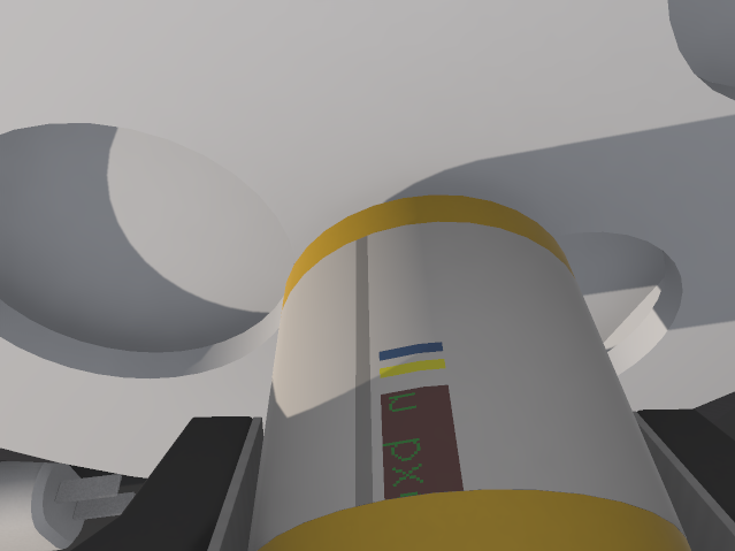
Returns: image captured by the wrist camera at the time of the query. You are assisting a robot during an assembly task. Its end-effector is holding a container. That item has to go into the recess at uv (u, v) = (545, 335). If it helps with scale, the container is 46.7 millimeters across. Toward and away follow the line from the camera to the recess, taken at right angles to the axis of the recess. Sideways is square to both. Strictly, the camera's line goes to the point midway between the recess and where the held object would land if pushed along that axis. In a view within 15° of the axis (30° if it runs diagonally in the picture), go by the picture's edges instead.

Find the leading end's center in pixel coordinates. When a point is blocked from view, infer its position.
[424, 302]
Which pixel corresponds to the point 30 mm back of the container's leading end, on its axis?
[446, 476]
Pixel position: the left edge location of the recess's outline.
[420, 376]
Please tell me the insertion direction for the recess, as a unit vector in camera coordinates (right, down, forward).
[-0.11, -0.69, 0.72]
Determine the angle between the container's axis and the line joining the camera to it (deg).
47°
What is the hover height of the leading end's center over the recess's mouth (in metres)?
0.004 m
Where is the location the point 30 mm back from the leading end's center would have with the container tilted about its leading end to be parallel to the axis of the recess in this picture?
[469, 474]
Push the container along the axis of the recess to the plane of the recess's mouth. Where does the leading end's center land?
[420, 284]
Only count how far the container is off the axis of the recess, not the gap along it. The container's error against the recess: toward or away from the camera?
Toward
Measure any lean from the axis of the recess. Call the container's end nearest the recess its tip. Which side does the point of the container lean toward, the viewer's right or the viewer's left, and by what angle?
The viewer's right, 5°
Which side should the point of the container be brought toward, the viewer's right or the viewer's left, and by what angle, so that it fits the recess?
The viewer's left, 5°
